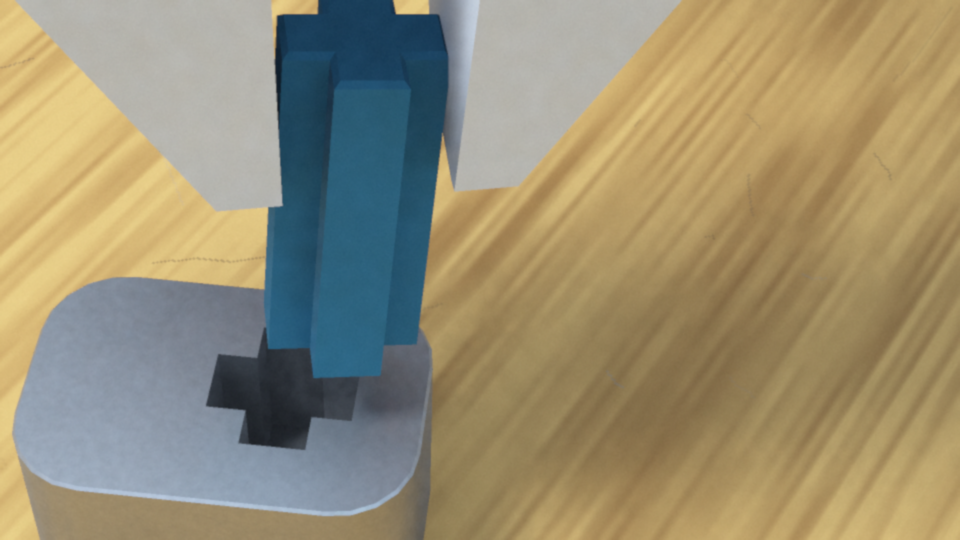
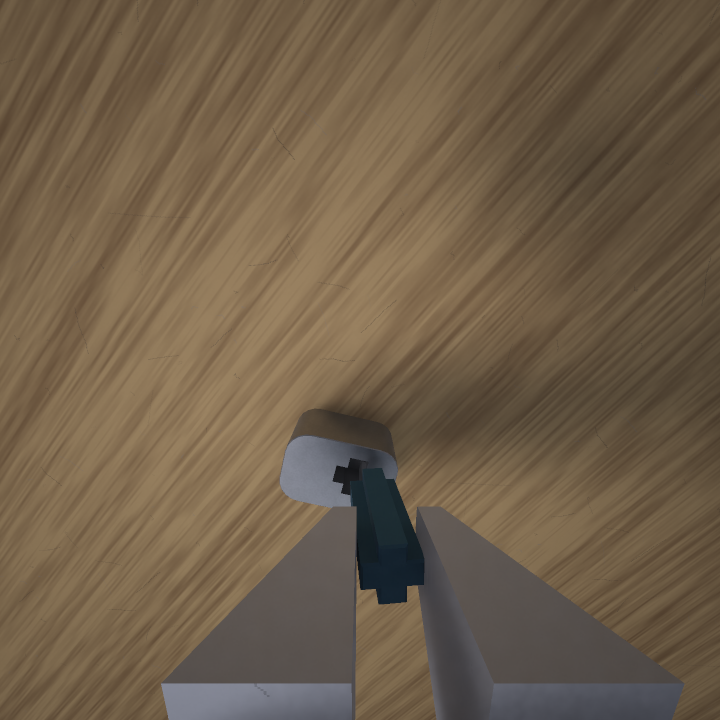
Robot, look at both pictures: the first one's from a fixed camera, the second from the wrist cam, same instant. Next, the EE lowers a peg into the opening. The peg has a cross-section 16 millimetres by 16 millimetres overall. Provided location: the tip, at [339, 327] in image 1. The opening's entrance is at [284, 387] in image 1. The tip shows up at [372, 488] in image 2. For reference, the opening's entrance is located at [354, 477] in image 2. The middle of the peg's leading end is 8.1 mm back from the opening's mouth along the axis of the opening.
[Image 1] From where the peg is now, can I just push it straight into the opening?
Not yet. Tilt the peg's tail end 5.1° left and 6.4° toward the camera, pivoting on its tip. Twist it 13.9° clockwise, as seen from its tail end. Move the peg 6.5 mm left and 1.6 mm toward the camera. Then slide it straight in.
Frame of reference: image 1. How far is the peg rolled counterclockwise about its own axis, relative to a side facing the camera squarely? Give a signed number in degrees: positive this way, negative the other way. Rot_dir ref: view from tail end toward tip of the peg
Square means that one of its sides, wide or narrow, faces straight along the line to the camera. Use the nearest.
8.9
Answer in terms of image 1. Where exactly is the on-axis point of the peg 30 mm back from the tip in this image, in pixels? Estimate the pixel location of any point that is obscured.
[357, 111]
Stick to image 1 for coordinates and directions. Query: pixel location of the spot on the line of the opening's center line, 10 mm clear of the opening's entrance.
[279, 331]
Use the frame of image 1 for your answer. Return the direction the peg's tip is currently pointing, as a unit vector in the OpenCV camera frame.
[-0.11, 0.73, 0.68]
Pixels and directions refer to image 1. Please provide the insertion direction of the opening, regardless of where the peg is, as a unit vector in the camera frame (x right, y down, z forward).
[-0.03, 0.64, 0.76]
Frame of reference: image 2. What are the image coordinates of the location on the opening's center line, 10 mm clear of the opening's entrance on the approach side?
[354, 494]
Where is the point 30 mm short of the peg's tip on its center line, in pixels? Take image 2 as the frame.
[386, 547]
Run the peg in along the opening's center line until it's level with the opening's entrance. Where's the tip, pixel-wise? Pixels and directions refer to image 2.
[371, 474]
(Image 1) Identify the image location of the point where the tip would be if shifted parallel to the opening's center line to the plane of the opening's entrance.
[341, 372]
